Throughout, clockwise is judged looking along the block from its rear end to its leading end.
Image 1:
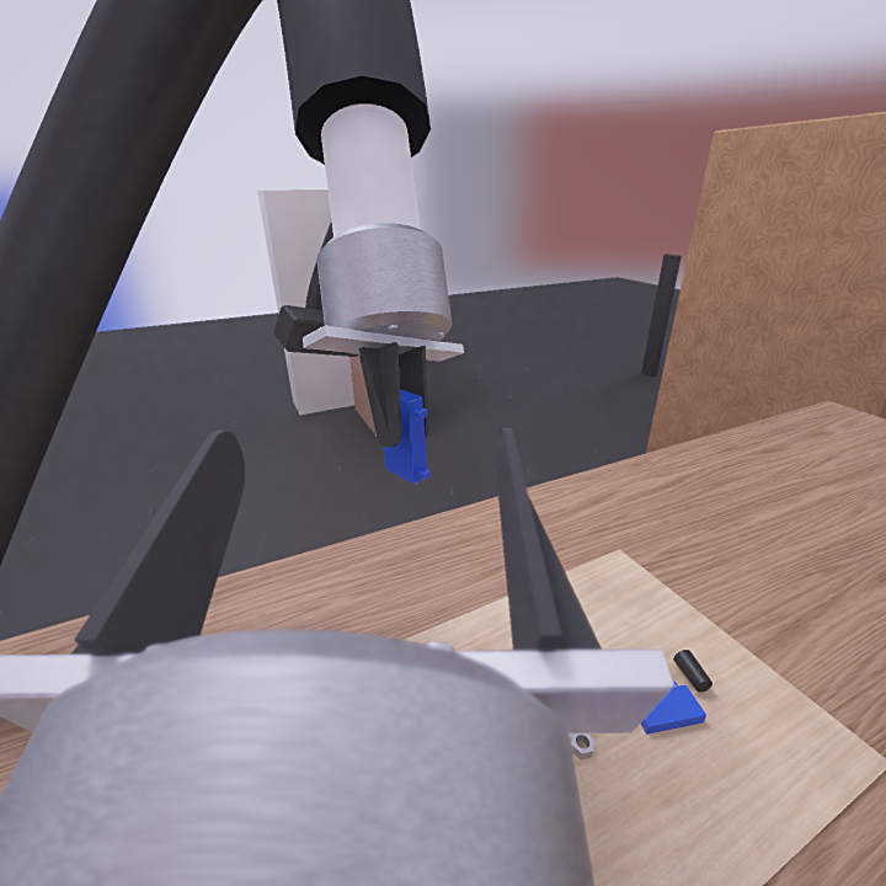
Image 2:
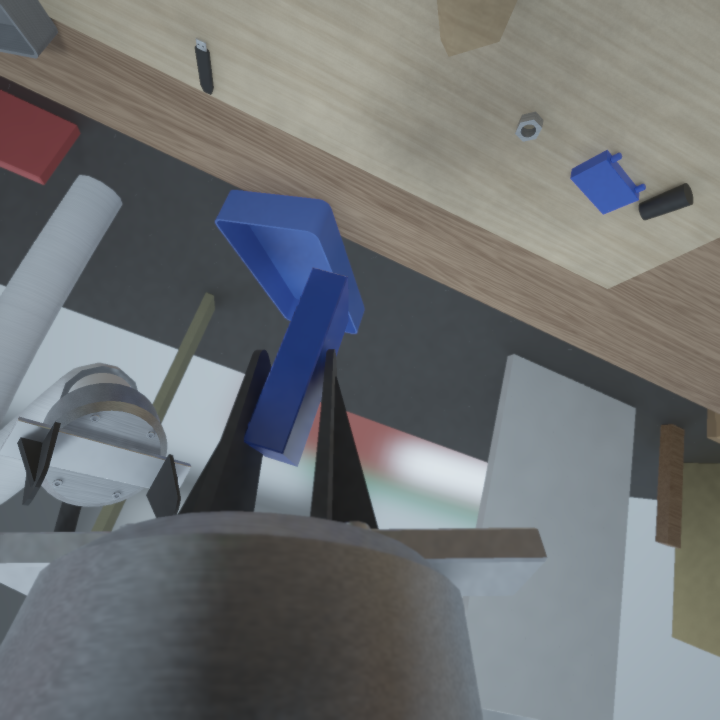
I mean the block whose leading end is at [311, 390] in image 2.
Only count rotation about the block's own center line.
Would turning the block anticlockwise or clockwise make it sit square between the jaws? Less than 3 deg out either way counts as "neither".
Anticlockwise
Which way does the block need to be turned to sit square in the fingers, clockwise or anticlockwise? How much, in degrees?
Anticlockwise, 17 deg
